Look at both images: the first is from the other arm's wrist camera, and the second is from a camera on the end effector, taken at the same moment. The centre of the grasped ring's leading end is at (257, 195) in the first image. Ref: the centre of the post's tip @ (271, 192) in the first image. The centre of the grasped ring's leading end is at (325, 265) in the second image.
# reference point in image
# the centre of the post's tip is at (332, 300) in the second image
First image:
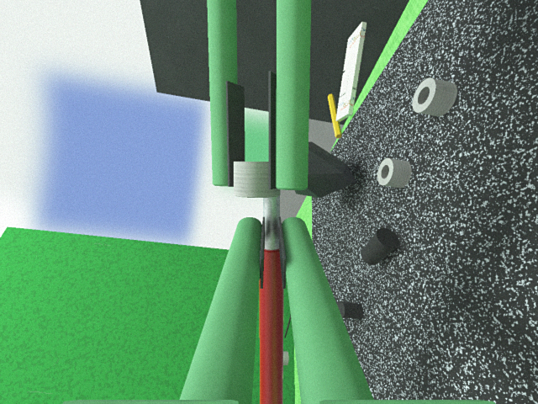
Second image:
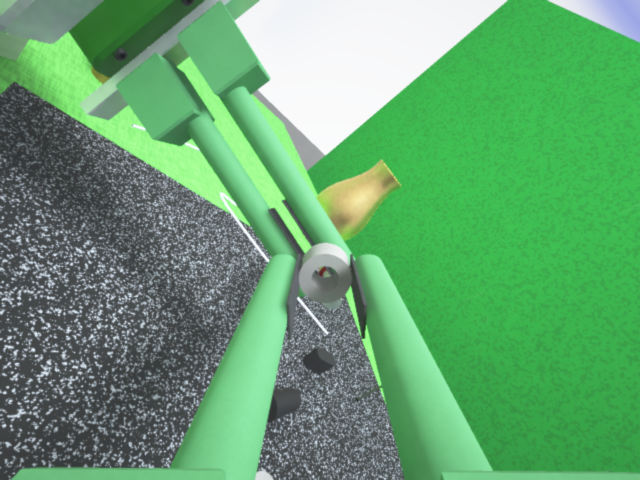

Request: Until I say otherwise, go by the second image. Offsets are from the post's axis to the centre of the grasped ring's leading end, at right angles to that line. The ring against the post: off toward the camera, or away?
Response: toward the camera

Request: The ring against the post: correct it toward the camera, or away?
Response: away

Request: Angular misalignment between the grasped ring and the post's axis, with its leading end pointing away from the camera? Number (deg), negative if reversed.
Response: 0

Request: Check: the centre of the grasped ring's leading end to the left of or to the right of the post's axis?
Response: Left

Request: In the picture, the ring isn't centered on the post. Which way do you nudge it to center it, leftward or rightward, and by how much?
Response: Rightward, 2 mm
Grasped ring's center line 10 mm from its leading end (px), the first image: (257, 170)
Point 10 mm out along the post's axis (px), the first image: (271, 170)
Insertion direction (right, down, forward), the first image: [0.00, 0.99, 0.14]
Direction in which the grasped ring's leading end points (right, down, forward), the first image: [-0.01, 0.99, 0.13]
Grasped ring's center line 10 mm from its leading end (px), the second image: (325, 275)
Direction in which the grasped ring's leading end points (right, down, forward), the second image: [0.01, -0.28, 0.96]
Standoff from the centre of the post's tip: 0 mm
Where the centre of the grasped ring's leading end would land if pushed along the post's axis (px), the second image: (325, 265)
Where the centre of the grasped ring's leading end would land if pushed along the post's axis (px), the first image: (257, 195)

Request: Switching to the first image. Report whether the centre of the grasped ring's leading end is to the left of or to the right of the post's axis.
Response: Left
